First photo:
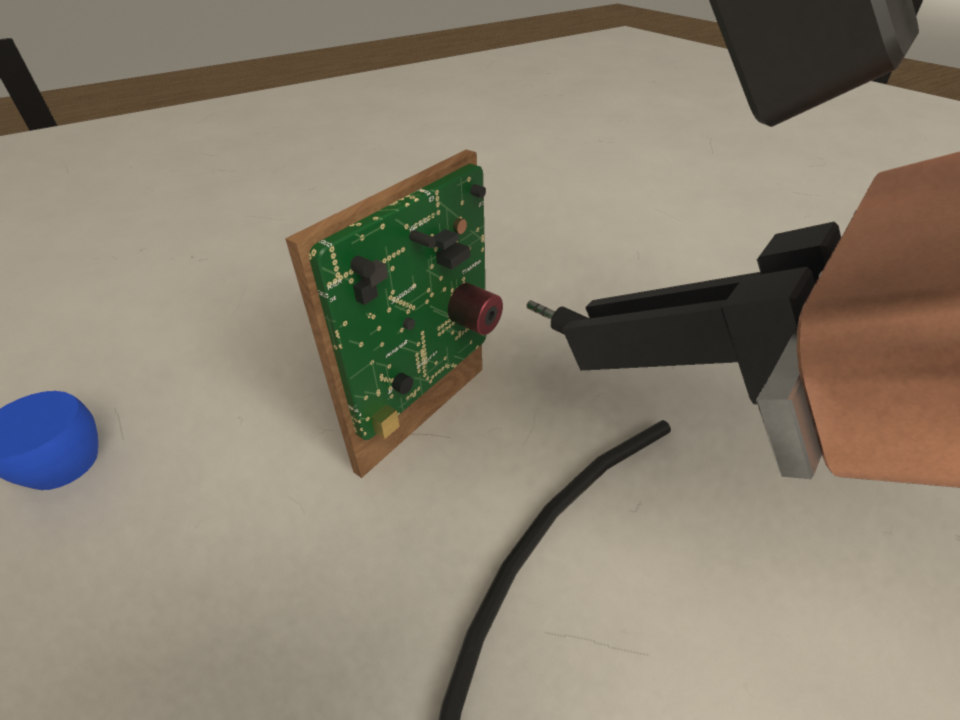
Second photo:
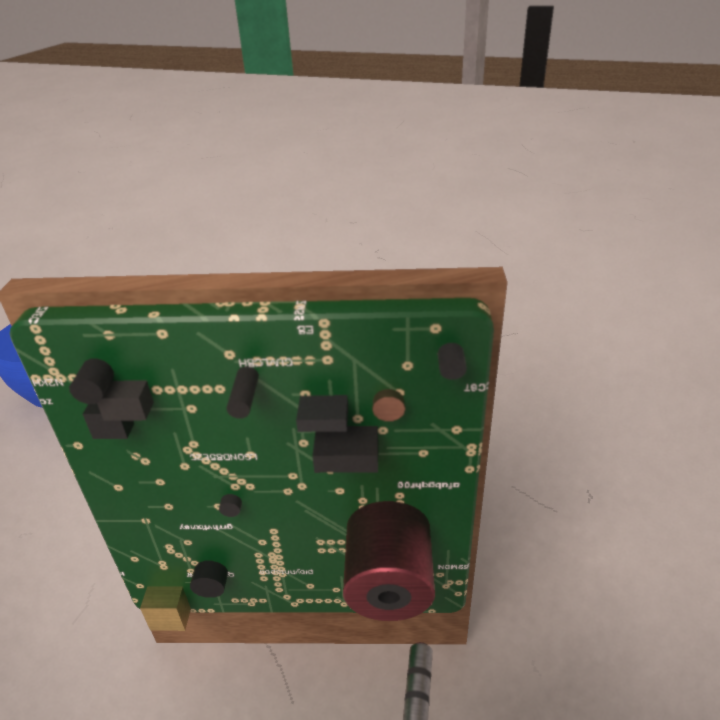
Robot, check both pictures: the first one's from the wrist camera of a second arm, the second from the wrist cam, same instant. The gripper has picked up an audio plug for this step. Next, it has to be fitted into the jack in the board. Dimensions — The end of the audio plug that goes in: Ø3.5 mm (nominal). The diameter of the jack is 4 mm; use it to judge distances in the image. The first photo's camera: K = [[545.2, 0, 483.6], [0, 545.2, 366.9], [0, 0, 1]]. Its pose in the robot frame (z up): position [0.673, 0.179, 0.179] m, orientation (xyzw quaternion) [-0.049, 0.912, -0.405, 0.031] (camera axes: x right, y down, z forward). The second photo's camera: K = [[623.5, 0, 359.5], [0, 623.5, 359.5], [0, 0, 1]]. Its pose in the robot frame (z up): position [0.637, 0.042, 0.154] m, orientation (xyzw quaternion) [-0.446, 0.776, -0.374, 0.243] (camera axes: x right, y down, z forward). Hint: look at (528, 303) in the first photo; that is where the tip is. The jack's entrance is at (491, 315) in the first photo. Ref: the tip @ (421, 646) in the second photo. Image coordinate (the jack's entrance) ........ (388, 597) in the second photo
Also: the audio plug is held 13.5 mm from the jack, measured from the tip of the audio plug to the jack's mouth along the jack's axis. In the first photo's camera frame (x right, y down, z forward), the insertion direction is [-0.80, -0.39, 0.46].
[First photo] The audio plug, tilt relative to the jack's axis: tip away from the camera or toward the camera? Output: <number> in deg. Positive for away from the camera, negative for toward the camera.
+8
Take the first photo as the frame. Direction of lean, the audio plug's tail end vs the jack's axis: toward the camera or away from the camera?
toward
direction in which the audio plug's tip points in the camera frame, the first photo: [-0.71, -0.42, 0.56]
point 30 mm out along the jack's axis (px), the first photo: (558, 344)
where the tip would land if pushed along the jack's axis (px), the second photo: (417, 569)
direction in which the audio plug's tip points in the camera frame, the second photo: [0.16, -0.56, 0.81]
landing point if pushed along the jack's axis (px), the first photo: (498, 291)
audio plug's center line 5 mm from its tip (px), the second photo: (418, 678)
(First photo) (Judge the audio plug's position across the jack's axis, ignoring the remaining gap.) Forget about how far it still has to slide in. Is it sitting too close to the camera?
Yes
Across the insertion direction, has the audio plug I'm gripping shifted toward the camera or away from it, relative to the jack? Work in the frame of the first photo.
It has shifted toward the camera.
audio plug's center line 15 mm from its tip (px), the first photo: (560, 319)
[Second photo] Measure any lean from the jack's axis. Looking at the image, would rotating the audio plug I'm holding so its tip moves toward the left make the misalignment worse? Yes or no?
No
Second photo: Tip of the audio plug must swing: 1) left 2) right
1
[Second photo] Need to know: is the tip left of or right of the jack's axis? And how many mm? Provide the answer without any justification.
right, 5.1 mm
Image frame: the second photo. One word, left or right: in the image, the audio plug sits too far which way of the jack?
right
